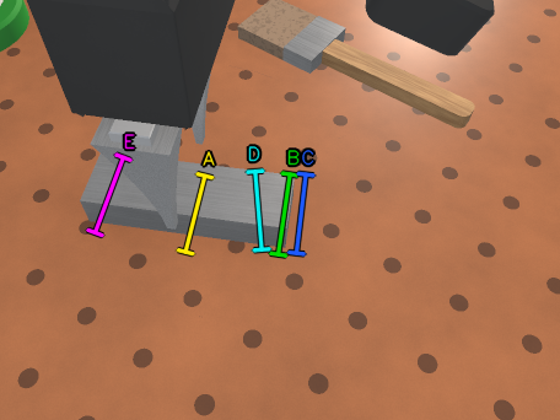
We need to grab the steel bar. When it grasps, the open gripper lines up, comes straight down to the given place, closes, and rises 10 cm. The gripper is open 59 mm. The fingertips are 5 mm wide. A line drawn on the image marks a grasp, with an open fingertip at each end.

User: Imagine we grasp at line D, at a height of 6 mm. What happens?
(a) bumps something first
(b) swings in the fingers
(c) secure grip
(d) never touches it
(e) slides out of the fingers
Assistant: b
